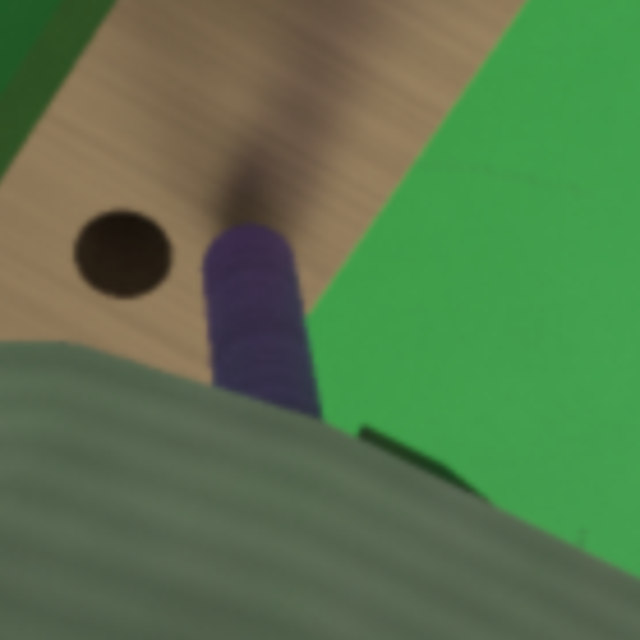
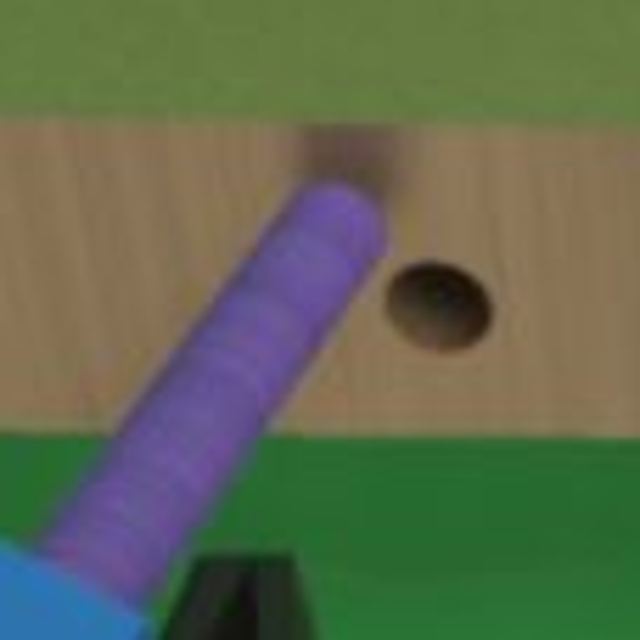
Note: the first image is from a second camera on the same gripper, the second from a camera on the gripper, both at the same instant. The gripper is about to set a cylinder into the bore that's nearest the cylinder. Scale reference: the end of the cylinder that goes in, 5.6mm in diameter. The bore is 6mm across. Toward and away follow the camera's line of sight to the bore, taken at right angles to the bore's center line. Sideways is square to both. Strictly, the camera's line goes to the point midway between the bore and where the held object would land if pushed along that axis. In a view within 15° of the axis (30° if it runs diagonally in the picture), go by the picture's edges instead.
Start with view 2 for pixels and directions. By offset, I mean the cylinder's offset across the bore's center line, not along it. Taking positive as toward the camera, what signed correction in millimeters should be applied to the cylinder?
-4 mm

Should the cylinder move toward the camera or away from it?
away

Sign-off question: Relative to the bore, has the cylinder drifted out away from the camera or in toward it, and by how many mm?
In toward the camera, 4 mm

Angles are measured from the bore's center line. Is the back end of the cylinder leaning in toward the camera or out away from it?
toward

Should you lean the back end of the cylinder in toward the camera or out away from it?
away

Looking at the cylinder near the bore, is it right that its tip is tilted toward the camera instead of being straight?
No

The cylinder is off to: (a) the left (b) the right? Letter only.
a

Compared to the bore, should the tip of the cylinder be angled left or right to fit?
Left.
